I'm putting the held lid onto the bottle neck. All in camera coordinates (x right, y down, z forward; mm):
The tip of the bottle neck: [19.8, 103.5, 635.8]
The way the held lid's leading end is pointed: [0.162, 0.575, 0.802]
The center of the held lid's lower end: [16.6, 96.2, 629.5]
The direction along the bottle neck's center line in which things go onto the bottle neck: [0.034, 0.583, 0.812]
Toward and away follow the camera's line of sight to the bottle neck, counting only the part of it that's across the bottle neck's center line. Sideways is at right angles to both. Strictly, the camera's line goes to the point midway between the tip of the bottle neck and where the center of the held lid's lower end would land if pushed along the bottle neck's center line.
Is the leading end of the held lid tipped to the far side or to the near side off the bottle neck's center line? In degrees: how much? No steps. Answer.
0 deg

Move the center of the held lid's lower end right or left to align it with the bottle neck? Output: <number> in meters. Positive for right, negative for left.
0.0028

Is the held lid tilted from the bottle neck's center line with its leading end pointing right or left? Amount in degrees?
7 deg right

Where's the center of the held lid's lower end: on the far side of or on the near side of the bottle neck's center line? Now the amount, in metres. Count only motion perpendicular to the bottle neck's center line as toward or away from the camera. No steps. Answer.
0.0023 m to the far side
